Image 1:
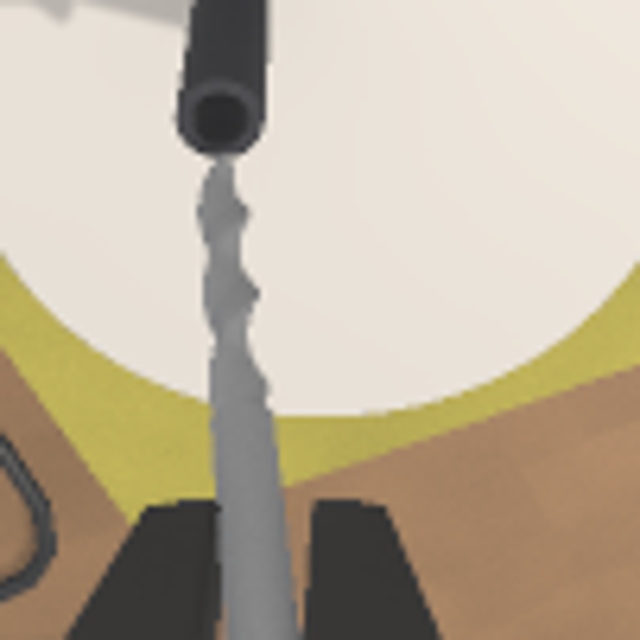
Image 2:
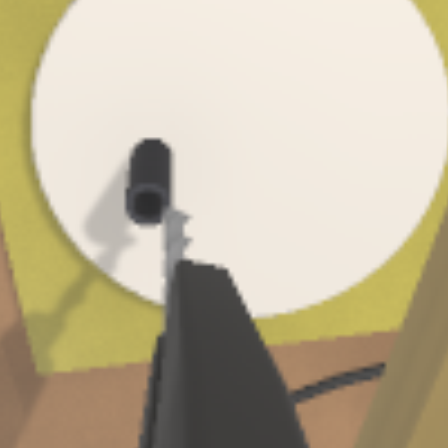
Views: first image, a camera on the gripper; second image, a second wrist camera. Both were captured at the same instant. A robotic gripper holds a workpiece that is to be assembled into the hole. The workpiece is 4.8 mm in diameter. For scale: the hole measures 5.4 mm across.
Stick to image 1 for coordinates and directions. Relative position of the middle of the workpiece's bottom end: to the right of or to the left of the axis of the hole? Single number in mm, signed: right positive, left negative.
+0.6

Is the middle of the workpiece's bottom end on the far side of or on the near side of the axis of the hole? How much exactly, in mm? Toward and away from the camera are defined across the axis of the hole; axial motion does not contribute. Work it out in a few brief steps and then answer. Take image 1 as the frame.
Image 1: leading end at (221,175), hole at (220,120)
Image 2: leading end at (175,215), hole at (148,204)
Let g be the gap along the axis, d the offset away from image 1's camera, and s the offset to the right in image 1
s ≈ 0.6 mm
In image 1 it looks 5.1 mm out along the axis: 0.5 g + 0.87 d = 5.1
In image 2 it looks 4.9 mm across the axis (right is positive): 0.95 d + 0.31 s = 4.9
Solving: g = 1.6 mm, d = 5.0 mm
Final answer: 5.0 mm to the far side

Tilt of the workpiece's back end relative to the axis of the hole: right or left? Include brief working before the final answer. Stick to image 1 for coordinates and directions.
Leading end at (221,175)
50 mm back along its center line: (256,571)
If it were straight, that would be at (193,575)
The difference has a component of 62.5 px right
At about 14.85 px/mm, that's 62.5 / 14.85 = 4.2 mm
Its back end leans asin(4.2 / 50) = 5° that way, so its leading end points left
Final answer: right
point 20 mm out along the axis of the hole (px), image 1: (208,244)
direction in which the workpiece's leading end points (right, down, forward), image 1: [-0.16, -0.62, 0.76]
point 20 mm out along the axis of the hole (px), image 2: (145,252)
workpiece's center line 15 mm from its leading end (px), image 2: (177,243)
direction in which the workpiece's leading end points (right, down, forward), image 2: [-0.06, -0.43, 0.90]
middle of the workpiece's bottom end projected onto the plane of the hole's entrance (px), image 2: (175,211)
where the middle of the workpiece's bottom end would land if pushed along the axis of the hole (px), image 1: (222,166)
